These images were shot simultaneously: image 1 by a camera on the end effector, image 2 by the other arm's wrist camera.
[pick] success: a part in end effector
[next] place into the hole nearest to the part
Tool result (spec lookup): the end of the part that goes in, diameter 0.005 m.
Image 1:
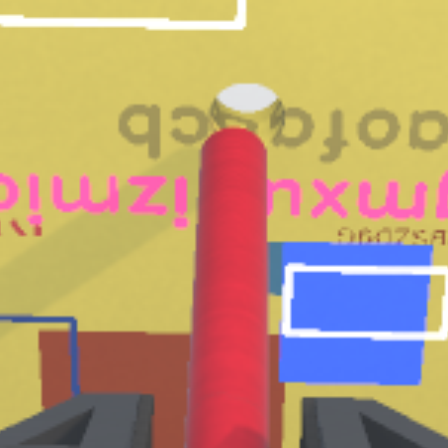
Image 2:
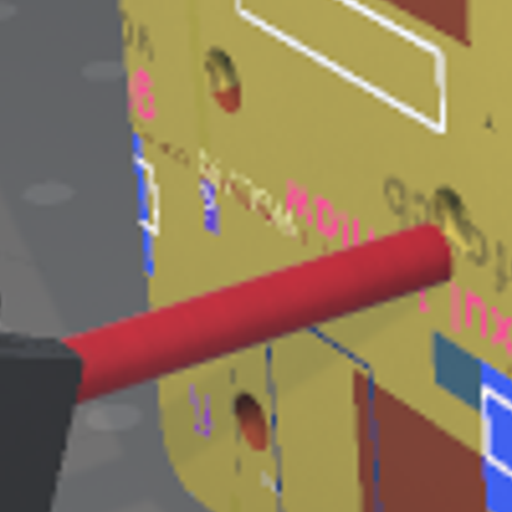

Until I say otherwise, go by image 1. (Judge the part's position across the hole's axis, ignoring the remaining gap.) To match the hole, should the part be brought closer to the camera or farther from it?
Closer

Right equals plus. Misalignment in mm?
-0.9 mm

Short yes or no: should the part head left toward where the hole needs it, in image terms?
No
